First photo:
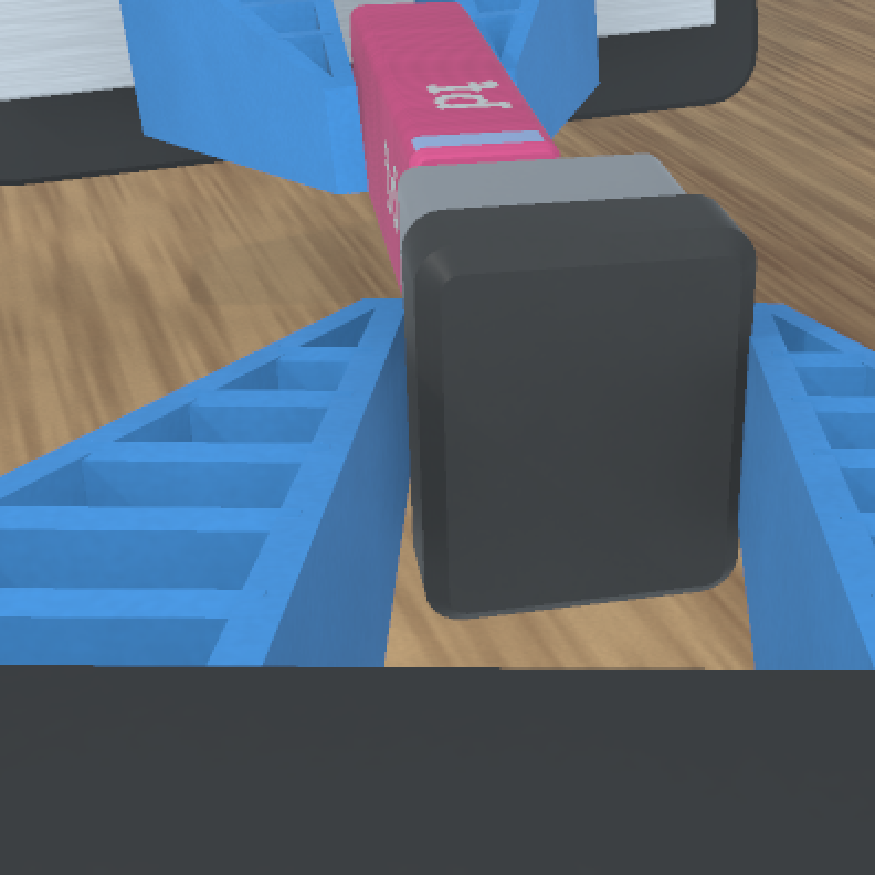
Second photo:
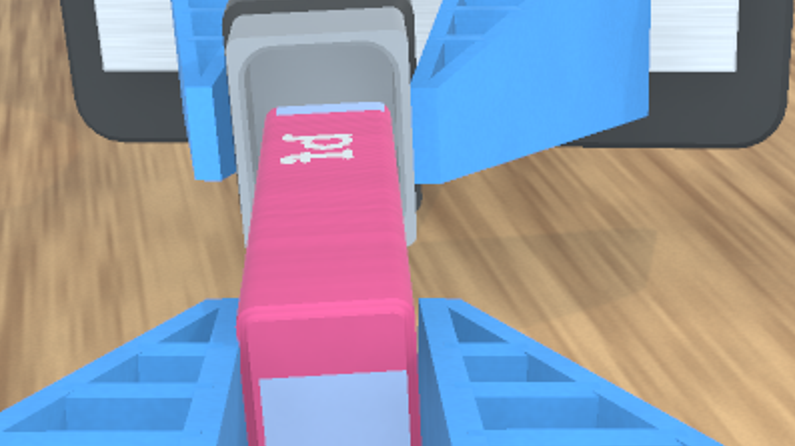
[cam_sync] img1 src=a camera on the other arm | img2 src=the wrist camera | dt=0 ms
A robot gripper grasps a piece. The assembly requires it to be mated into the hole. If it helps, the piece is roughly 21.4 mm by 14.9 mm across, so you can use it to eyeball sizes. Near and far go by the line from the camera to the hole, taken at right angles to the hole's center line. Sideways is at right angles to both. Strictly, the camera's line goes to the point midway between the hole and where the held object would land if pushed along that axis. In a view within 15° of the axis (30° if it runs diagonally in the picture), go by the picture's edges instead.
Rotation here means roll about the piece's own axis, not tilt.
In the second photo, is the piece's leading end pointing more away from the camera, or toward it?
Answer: Away

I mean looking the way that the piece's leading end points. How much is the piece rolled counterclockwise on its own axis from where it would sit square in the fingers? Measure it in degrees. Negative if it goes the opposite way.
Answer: 4

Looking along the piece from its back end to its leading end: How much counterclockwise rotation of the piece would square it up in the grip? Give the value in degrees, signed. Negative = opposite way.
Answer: -4

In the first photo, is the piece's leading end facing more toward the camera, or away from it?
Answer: Toward
